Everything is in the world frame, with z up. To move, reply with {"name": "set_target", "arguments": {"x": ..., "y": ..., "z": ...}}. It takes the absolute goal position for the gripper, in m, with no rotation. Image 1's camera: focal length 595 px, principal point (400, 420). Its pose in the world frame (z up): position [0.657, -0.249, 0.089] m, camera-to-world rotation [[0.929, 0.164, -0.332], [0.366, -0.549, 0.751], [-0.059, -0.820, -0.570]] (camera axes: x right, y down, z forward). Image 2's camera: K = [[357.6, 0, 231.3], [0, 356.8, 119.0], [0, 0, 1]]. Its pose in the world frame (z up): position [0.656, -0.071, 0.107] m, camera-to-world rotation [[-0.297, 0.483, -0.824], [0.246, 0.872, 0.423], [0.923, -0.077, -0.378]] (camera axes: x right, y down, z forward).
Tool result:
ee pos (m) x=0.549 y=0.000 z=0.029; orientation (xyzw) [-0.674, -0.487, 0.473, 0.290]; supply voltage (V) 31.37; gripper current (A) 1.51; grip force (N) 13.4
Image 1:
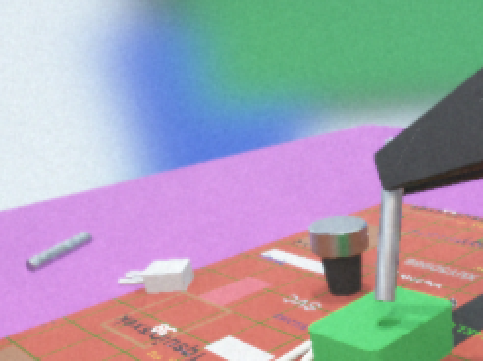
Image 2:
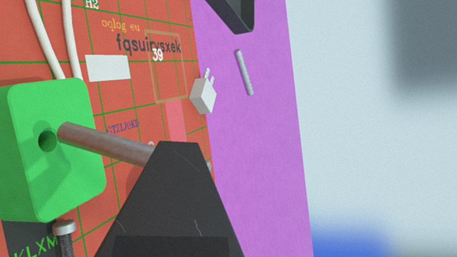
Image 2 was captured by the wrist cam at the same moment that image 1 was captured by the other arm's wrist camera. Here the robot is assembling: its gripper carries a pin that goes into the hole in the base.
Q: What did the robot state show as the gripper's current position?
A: x=0.549 y=0.000 z=0.029
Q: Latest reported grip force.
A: 13.4 N
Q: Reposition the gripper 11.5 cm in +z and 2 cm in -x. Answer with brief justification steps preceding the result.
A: Now at x=0.549 y=0.000 z=0.029
Move by x=-0.020 y=0.000 z=0.115
x: 0.549 - 0.020 = 0.529
y: 0.000 + 0.000 = 0.000
z: 0.029 + 0.115 = 0.144
=> {"name": "set_target", "arguments": {"x": 0.529, "y": 0.000, "z": 0.144}}
